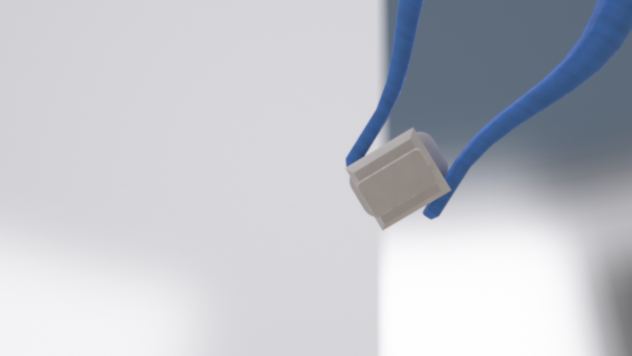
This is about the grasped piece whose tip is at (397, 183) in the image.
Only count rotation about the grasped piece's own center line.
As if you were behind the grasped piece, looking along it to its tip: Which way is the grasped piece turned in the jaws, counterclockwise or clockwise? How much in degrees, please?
counterclockwise, 27 degrees
